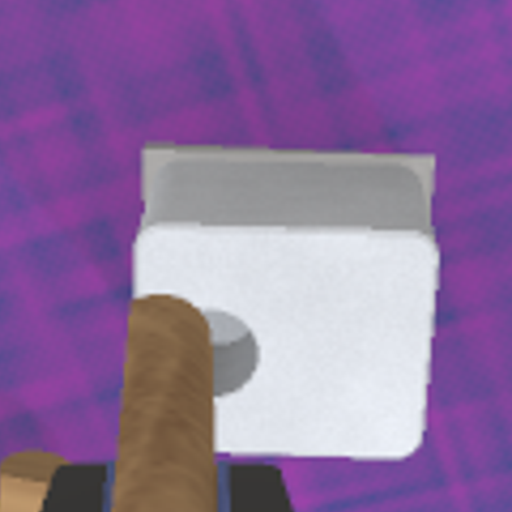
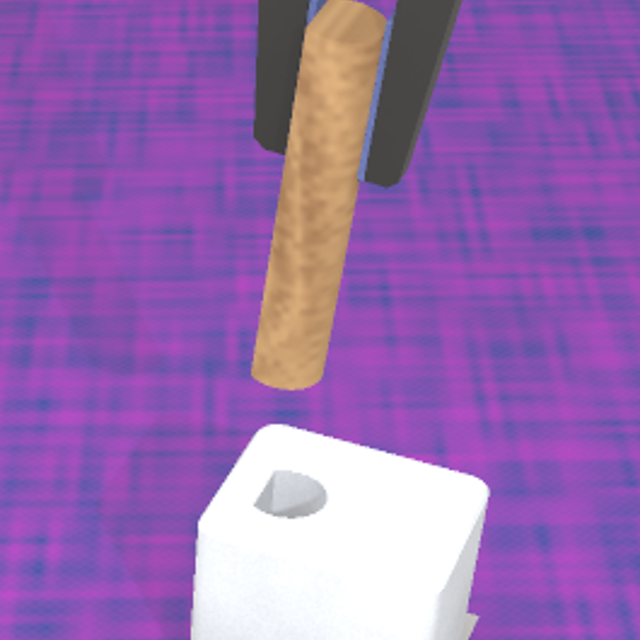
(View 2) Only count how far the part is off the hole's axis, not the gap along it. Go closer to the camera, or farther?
Closer.
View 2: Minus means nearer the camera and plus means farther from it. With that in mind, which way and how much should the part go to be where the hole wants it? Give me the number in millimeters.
-12.4 mm
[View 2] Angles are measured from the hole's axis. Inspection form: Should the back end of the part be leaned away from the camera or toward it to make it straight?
The back end should be leaned 2° away from the camera.
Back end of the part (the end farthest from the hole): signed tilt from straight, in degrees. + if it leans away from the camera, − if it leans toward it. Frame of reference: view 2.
-2°
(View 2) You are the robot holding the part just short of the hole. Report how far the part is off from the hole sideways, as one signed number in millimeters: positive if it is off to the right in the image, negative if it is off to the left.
-3.1 mm
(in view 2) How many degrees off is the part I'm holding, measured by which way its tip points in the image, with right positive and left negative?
-4°
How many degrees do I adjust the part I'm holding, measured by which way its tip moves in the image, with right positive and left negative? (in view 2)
4°
